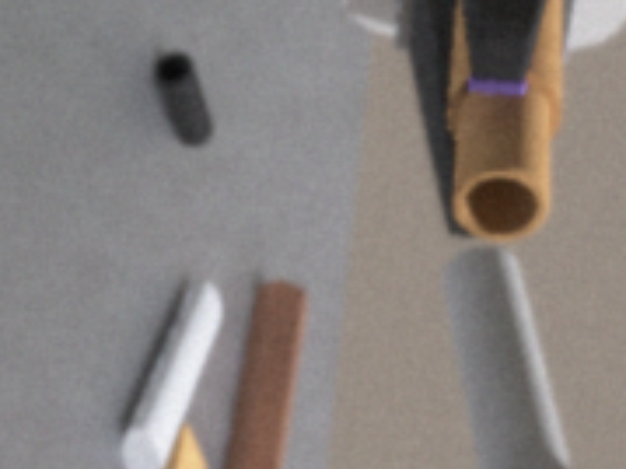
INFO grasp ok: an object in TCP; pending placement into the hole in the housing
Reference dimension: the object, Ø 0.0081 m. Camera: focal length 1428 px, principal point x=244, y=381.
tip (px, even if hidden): x=478, y=270
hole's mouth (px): x=500, y=206
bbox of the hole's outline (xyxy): [463, 176, 537, 235]
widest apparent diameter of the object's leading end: 64 px
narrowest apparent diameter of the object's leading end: 46 px
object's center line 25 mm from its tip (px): x=518, y=446
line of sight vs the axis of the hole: 38°
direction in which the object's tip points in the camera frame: [-0.04, -0.72, 0.69]
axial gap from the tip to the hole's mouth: 22 mm
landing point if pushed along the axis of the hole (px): x=485, y=149
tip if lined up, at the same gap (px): x=495, y=329

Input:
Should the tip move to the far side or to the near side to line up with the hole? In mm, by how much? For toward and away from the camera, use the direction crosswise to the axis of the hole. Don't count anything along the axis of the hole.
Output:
far side, 8 mm

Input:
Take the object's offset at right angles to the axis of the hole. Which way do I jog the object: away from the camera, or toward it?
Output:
away

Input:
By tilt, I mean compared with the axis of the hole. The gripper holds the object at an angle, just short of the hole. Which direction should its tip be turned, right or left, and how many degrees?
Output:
Right, 11 degrees

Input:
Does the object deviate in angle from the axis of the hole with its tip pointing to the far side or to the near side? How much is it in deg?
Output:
near side, 1°
